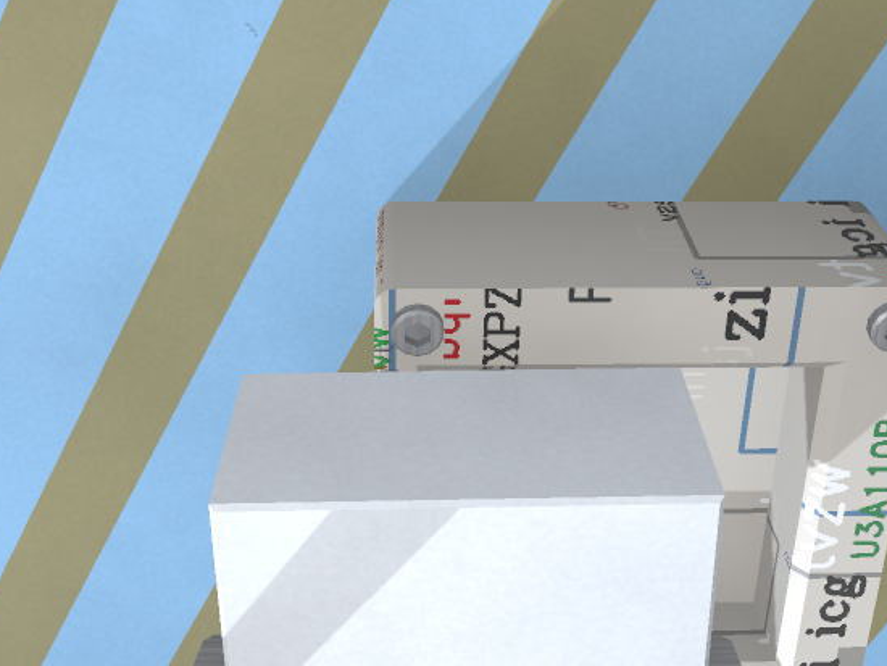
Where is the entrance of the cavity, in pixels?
[618, 535]
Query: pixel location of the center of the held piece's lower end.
[462, 543]
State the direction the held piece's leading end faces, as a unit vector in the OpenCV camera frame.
[-0.03, -0.39, 0.92]
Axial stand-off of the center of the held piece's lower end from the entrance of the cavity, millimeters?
11.6 mm
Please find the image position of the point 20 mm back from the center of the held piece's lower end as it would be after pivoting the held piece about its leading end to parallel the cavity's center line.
[471, 665]
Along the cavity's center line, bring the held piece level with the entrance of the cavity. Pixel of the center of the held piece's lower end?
[458, 485]
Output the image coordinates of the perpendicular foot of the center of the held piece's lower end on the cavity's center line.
[632, 595]
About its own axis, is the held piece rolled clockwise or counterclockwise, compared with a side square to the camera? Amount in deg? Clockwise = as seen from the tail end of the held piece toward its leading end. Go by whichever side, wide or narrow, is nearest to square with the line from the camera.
clockwise, 1°
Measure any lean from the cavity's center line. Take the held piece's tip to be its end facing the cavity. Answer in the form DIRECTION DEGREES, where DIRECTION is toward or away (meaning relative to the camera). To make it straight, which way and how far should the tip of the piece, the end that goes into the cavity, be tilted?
toward 2
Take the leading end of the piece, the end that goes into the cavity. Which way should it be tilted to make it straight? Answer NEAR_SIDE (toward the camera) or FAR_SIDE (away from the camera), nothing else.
NEAR_SIDE
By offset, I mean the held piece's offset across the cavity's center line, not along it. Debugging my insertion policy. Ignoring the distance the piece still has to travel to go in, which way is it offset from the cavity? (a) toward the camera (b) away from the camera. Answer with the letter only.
a
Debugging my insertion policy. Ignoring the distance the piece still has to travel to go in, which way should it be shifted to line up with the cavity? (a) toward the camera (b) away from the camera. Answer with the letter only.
b
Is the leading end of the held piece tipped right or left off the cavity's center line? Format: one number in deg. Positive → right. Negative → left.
1
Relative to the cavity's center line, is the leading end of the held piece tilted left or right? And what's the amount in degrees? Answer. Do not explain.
right, 1°
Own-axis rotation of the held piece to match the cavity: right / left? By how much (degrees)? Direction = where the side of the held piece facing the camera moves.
right, 1°
